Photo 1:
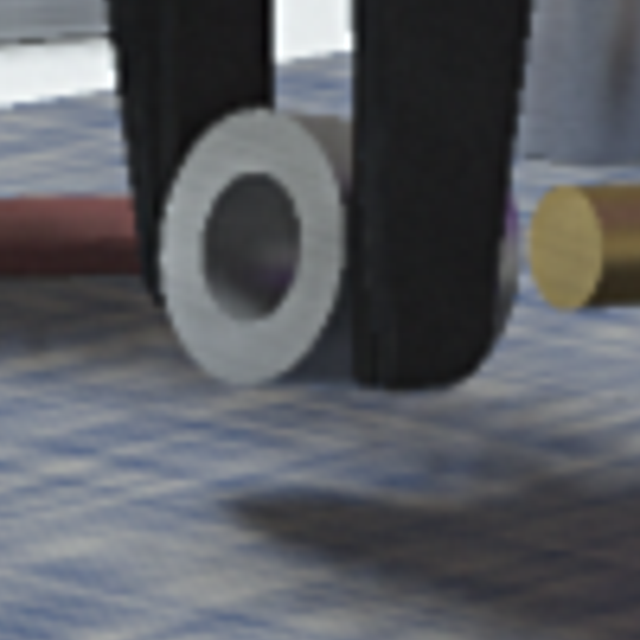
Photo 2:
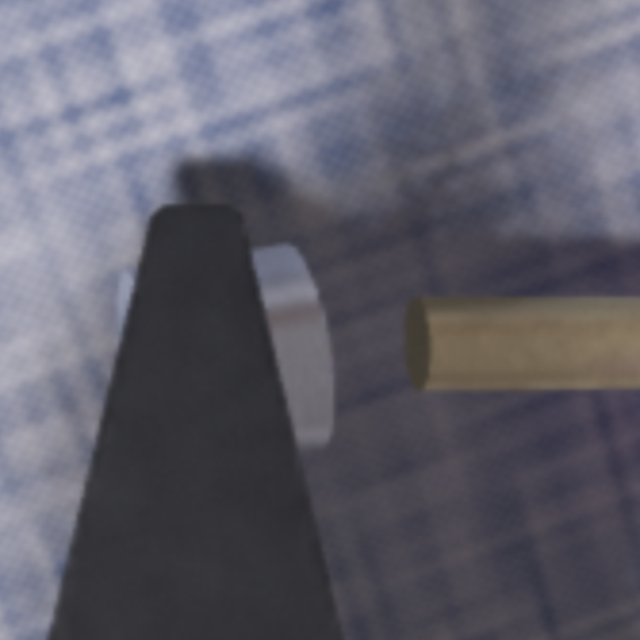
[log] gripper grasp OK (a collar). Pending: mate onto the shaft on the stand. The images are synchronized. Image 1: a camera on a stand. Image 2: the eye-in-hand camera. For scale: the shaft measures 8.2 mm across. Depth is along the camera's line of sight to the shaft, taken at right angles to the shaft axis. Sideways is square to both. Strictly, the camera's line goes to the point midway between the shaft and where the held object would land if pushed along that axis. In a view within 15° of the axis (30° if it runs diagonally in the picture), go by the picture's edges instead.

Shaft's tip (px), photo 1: (564, 248)
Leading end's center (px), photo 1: (431, 261)
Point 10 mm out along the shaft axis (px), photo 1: (436, 254)
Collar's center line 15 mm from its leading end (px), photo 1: (254, 247)
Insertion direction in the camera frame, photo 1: [0.90, -0.06, 0.43]
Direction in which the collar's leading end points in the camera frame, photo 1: [0.84, 0.03, 0.55]
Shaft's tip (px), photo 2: (416, 343)
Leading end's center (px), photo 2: (304, 343)
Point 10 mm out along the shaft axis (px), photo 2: (310, 344)
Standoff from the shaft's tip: 0.0105 m
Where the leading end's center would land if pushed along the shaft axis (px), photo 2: (415, 342)
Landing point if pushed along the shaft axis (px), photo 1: (565, 254)

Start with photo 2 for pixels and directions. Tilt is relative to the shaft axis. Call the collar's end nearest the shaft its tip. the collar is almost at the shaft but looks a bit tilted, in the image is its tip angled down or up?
its tip is angled up.

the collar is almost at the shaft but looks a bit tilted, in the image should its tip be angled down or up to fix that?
its tip should be angled down.

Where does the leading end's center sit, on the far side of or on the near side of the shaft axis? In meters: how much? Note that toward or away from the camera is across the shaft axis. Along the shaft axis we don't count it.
Far side, 0.0004 m

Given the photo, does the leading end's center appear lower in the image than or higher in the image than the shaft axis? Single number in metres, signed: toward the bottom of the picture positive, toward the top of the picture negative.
-0.0001

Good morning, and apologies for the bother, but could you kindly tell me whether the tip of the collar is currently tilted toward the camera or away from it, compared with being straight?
Away
